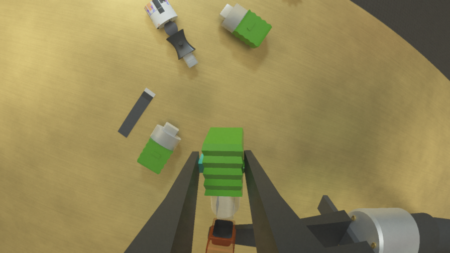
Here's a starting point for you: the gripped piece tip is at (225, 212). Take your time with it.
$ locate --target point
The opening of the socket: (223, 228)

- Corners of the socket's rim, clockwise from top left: (215, 218), (233, 221), (231, 239), (211, 236)
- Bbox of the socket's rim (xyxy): [211, 218, 233, 239]
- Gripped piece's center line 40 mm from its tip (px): (224, 152)
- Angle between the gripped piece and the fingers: 90°
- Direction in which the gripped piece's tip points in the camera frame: [0.02, 0.95, 0.30]
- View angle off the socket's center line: 48°
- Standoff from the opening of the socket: 11.4 mm
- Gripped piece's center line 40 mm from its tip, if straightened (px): (233, 152)

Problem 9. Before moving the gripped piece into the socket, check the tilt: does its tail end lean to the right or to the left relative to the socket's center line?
Left

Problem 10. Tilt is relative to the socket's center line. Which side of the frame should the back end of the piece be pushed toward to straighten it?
Right

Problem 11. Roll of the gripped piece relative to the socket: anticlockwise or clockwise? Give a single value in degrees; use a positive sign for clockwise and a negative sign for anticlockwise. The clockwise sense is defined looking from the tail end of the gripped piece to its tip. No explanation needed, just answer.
0

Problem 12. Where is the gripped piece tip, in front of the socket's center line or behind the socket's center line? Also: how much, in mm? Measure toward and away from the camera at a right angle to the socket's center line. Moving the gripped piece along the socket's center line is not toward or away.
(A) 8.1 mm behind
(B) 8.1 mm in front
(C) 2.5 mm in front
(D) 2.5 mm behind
D

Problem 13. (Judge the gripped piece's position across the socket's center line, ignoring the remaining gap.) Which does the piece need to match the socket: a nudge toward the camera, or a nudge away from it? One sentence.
It needs a nudge toward the camera.

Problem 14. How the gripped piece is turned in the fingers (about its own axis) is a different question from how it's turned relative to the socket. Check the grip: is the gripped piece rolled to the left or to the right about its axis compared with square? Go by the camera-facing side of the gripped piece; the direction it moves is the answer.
Left
